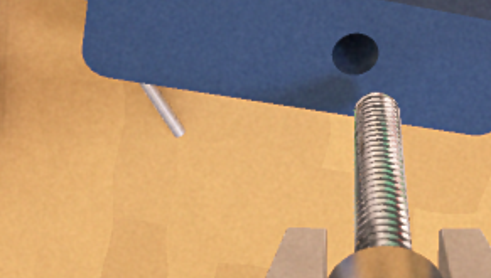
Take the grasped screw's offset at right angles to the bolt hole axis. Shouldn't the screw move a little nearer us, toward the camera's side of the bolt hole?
Yes

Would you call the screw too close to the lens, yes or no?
No

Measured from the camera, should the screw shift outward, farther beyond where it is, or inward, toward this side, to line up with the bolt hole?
Inward

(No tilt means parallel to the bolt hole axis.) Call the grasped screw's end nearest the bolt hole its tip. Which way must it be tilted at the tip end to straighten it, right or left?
left

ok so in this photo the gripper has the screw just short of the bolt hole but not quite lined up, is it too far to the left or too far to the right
too far to the right

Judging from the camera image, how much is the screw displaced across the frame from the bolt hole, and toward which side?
1.1 mm toward the right

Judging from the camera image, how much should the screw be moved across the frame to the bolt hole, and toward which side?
1.1 mm toward the left

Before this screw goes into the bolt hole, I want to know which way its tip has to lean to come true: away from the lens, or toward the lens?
Toward the lens

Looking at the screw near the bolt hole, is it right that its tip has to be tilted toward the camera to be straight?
Yes

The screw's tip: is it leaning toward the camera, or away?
away
